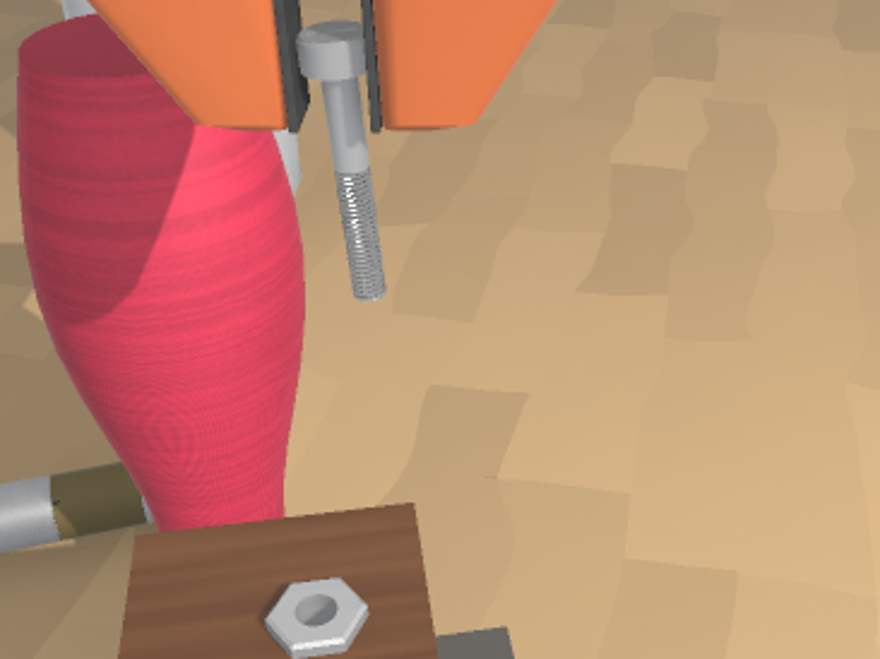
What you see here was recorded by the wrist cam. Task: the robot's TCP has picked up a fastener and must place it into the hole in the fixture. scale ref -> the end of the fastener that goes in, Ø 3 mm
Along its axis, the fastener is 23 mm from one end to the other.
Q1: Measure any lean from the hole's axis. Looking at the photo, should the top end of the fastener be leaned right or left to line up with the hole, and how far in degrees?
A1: Right, 3°
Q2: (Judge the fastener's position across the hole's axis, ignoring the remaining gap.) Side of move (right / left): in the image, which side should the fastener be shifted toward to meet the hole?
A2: Left
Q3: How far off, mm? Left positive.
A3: -8 mm
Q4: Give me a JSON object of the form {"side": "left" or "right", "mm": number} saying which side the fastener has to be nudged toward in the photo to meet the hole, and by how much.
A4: {"side": "left", "mm": 8}
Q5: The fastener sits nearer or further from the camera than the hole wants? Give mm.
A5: Further, 1 mm.
